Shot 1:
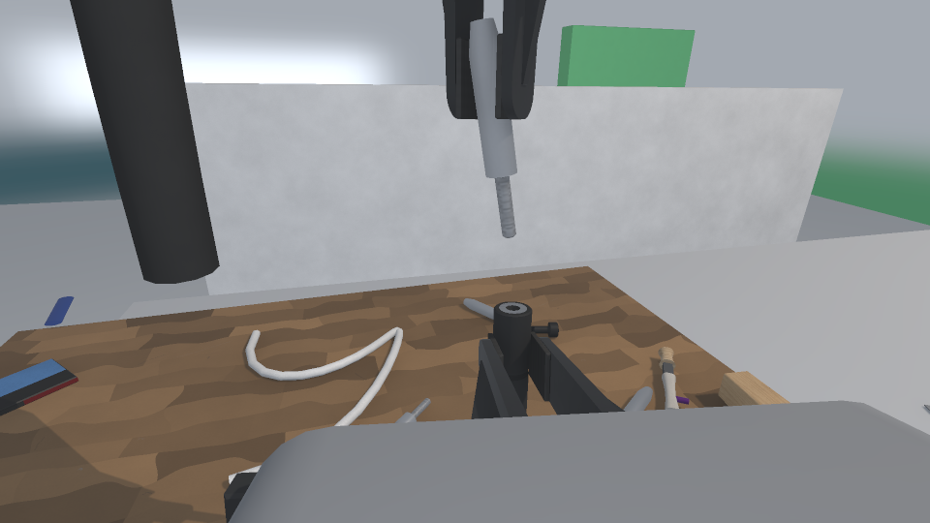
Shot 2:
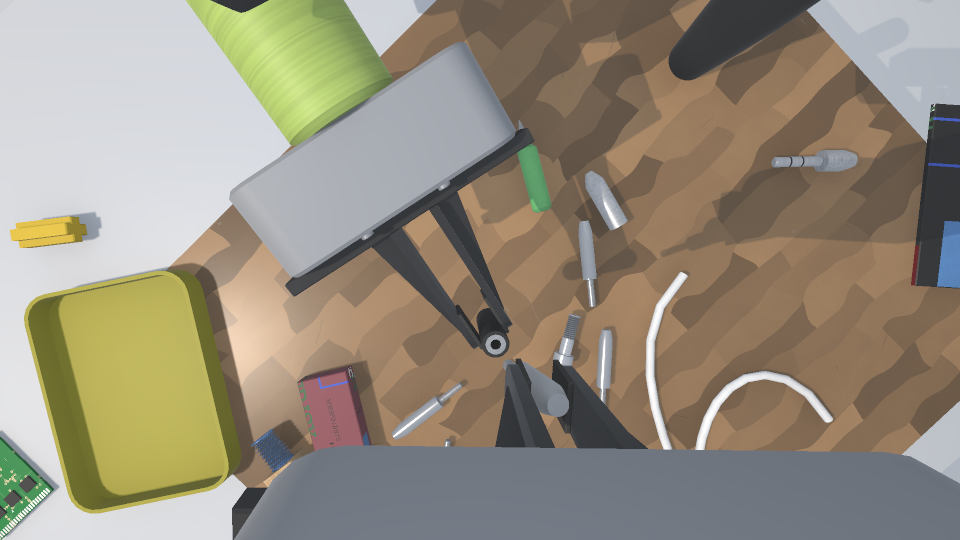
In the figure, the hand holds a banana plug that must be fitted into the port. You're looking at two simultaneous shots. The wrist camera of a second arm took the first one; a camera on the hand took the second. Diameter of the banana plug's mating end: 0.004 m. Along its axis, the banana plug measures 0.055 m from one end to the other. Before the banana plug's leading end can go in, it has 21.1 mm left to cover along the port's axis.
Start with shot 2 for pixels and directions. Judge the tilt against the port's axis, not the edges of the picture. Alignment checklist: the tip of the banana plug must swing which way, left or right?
right

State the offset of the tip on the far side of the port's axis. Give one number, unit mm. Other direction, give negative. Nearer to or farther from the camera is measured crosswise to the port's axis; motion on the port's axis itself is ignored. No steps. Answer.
+1.8

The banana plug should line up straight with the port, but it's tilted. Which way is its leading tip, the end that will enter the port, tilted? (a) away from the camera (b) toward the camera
a

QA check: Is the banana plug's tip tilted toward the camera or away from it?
The tip is tilted 7° away from the camera.

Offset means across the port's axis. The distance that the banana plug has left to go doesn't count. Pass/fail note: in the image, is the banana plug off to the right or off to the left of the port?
Off to the right

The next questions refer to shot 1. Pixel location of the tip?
[509, 236]

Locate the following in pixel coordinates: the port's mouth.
[513, 308]

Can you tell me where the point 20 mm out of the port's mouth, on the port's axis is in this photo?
[515, 242]

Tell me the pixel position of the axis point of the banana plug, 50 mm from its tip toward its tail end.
[485, 44]

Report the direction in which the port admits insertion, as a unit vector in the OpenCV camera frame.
[-0.01, 0.96, 0.29]

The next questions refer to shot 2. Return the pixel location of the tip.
[507, 364]

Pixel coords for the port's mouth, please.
[495, 344]

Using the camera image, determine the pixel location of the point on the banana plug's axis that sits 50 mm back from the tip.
[551, 399]

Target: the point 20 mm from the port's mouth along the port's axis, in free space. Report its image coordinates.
[500, 360]

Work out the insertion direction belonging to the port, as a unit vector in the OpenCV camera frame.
[-0.06, -0.14, 0.99]

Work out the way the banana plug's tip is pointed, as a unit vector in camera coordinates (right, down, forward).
[-0.16, 0.02, 0.99]

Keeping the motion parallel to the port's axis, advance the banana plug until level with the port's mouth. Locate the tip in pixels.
[501, 347]

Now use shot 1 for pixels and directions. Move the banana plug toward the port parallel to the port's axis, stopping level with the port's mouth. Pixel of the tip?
[506, 305]

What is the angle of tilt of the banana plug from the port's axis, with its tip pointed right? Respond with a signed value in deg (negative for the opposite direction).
+9

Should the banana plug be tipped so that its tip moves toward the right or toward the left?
Its tip should move toward the left.
